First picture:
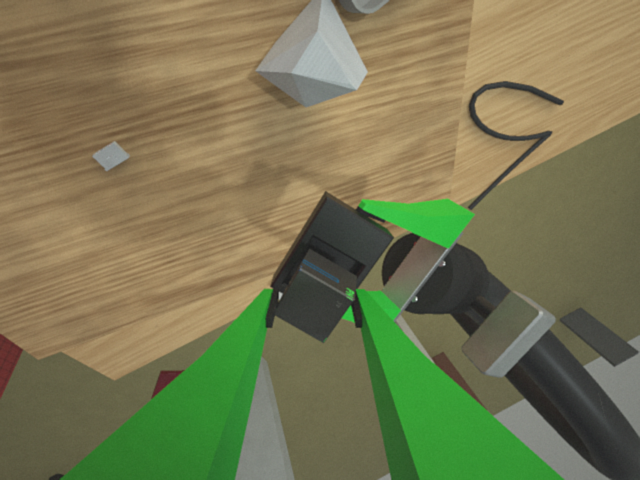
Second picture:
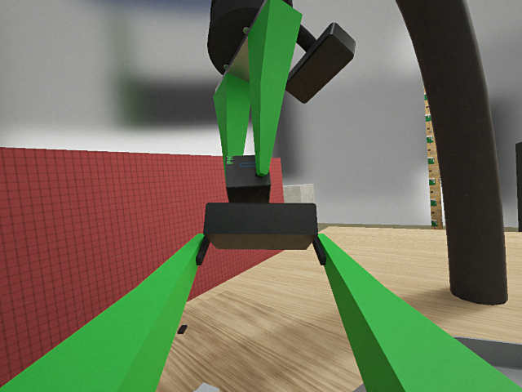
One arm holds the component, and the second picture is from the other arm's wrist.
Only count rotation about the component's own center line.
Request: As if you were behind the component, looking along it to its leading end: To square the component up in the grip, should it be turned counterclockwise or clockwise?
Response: counterclockwise
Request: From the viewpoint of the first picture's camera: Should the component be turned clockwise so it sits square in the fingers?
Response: no
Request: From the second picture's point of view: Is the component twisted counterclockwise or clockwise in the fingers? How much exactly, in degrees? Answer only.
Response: counterclockwise, 29°
